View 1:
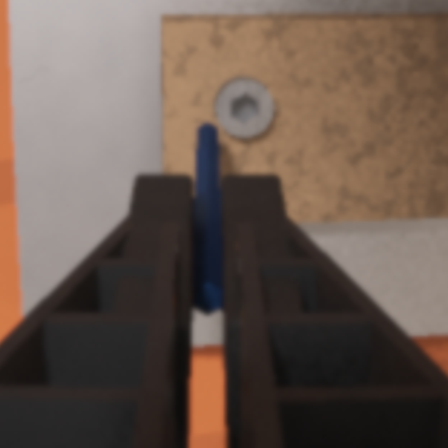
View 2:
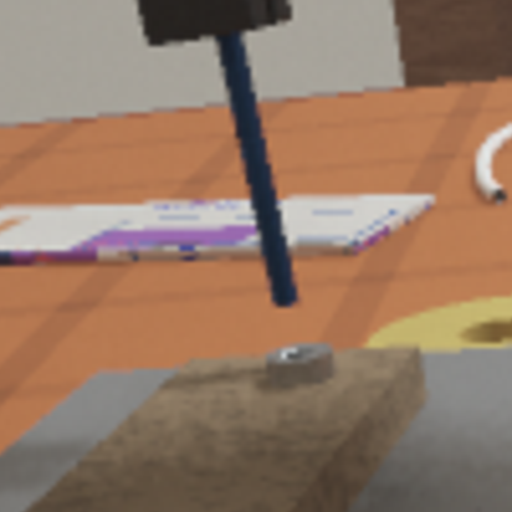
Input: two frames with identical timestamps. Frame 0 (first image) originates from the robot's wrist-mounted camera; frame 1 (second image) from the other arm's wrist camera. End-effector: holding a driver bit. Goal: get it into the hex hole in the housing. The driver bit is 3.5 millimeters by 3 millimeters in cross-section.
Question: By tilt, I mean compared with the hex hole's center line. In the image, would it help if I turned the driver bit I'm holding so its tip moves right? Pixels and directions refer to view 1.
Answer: No
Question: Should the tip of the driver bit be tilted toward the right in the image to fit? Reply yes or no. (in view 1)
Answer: no
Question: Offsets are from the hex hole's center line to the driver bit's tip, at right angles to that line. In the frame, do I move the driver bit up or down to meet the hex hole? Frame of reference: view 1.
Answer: up
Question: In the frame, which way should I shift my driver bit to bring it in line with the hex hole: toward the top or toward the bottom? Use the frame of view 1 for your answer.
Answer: top
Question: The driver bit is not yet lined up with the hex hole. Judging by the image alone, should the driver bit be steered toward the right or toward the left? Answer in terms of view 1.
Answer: Toward the right
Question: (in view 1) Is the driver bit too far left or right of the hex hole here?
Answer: left
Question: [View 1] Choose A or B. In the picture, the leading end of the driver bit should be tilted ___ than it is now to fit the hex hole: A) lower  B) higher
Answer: A
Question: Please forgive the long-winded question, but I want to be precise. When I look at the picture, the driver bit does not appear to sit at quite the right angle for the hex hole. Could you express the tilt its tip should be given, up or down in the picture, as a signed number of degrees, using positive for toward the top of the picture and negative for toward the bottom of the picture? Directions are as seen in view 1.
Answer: -4°
